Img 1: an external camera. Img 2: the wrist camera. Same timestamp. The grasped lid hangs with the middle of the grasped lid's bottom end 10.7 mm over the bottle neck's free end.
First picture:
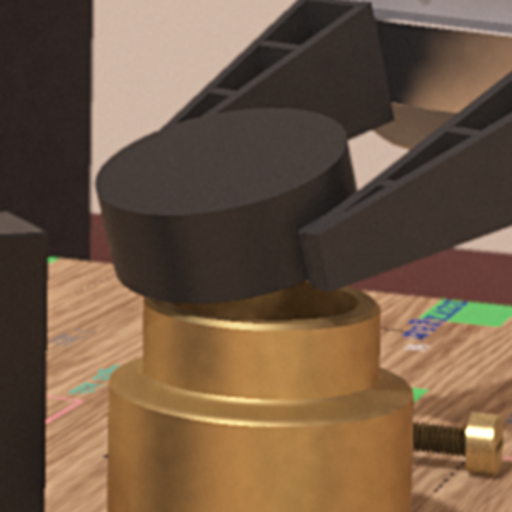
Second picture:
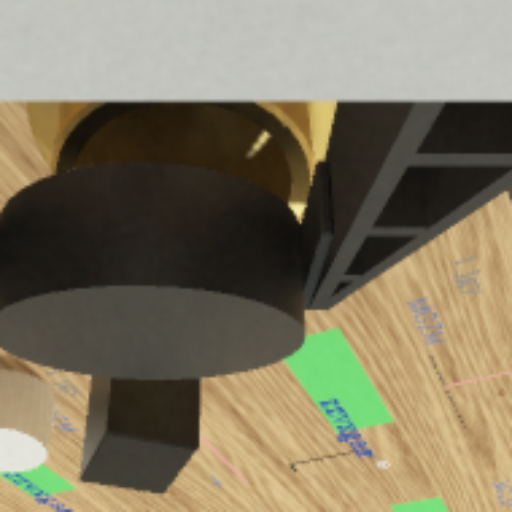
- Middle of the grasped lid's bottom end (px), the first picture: [238, 245]
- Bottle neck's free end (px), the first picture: [261, 298]
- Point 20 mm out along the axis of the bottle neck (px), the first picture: [263, 206]
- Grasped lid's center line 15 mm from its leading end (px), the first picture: [224, 182]
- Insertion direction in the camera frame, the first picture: [-0.01, 1.00, 0.07]
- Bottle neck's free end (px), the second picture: [183, 188]
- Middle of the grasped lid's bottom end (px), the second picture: [151, 234]
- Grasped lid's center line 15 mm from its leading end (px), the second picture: [149, 311]
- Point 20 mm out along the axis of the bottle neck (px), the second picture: [180, 268]
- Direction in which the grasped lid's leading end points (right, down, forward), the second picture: [0.00, -0.92, 0.38]
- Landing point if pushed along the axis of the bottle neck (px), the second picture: [154, 193]
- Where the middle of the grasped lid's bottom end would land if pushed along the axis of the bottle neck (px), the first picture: [237, 294]

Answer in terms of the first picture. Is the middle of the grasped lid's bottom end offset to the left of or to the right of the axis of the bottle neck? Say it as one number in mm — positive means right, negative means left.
-5.1

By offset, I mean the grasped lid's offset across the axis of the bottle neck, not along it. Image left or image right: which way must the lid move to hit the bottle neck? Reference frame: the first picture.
Image right

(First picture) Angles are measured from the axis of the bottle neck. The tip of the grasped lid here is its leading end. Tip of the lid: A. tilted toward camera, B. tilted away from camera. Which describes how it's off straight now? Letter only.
B

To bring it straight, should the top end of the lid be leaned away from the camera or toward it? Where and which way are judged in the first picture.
Lean it 13 degrees away from the camera.

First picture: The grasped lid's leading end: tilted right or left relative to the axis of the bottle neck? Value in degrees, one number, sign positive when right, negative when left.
12

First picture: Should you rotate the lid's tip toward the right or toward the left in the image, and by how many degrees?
Toward the left, 12°

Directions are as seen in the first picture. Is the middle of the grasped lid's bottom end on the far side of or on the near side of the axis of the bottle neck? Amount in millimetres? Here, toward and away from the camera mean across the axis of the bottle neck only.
2.8 mm to the far side

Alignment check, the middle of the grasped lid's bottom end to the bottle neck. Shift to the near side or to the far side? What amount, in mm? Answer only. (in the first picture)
2.8 mm to the near side
